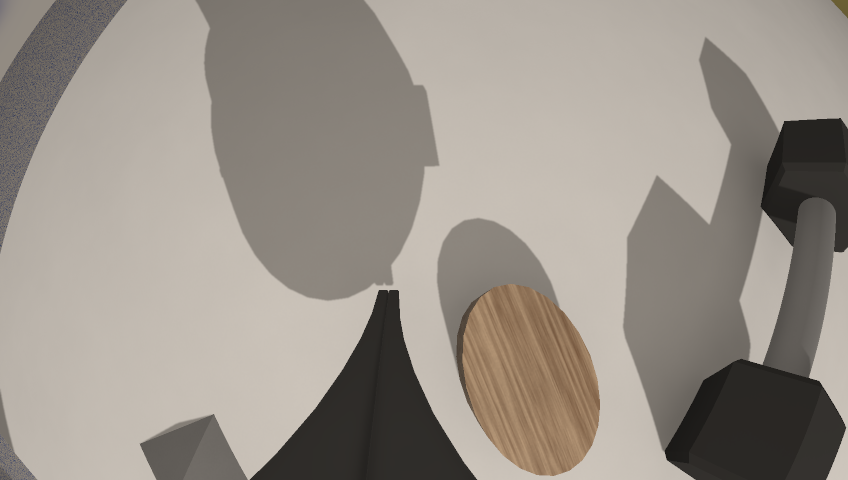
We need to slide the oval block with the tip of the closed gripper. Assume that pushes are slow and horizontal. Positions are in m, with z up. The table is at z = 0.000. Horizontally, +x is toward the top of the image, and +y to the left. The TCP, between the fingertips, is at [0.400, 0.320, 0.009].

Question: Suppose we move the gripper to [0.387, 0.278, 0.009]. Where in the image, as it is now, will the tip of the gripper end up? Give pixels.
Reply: [518, 338]

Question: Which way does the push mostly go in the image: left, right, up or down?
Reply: right

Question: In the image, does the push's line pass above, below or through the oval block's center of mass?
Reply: Above it

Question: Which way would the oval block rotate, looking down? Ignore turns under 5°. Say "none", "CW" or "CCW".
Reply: CW
